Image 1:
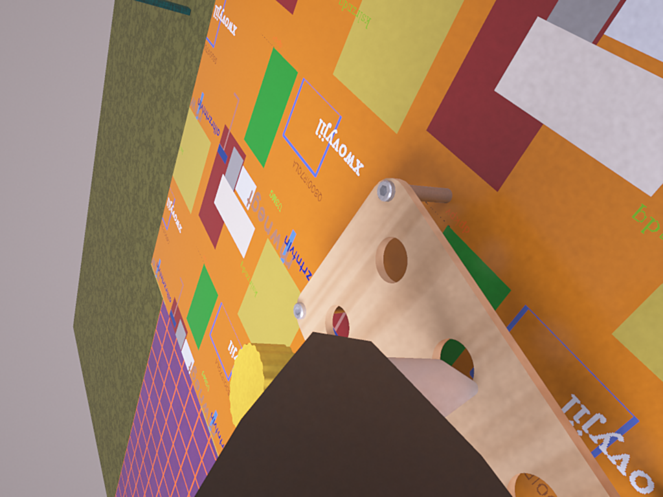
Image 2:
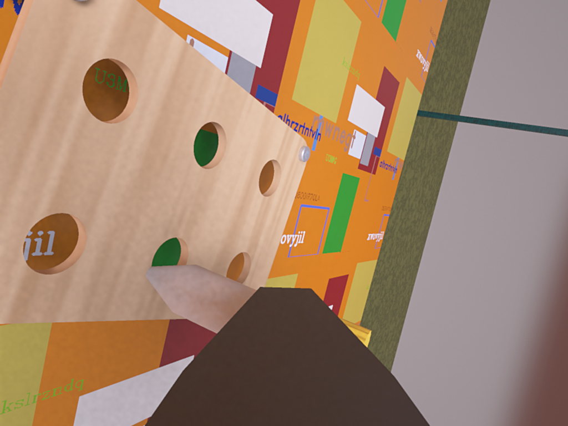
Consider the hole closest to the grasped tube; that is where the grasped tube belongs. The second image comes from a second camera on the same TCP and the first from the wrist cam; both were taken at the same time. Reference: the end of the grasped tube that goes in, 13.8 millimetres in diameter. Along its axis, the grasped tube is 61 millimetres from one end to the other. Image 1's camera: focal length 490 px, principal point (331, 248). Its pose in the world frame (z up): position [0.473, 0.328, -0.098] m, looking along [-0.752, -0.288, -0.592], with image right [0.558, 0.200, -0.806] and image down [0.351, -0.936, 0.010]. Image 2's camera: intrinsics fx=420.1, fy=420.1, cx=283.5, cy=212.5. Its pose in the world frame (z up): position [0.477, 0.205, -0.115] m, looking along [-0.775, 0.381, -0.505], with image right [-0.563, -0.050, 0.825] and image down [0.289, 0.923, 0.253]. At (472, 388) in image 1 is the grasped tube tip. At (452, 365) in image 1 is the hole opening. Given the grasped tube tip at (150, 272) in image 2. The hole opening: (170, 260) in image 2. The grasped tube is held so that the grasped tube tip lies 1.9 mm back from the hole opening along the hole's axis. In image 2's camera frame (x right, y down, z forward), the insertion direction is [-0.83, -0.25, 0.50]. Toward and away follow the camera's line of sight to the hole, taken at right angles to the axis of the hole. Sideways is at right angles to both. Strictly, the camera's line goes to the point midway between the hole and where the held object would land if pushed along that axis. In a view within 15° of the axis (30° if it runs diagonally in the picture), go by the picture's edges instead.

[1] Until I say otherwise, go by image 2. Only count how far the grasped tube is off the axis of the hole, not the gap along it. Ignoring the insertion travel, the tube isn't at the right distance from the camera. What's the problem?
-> It's too close to the camera.
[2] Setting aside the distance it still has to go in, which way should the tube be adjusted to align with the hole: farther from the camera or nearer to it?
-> Farther
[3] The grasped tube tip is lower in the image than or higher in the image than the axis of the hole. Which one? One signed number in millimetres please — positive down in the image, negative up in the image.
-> 5.4
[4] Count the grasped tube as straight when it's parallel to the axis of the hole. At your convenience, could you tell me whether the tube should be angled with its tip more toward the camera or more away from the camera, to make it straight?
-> Away
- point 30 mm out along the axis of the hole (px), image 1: (366, 385)
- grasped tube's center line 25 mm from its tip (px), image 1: (394, 388)
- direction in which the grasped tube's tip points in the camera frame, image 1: [0.85, 0.14, 0.50]
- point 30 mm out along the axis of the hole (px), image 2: (249, 296)
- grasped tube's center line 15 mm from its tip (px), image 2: (194, 292)
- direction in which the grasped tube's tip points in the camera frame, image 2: [-0.89, -0.30, 0.34]
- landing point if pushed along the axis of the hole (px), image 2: (145, 270)
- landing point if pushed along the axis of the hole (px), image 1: (477, 386)
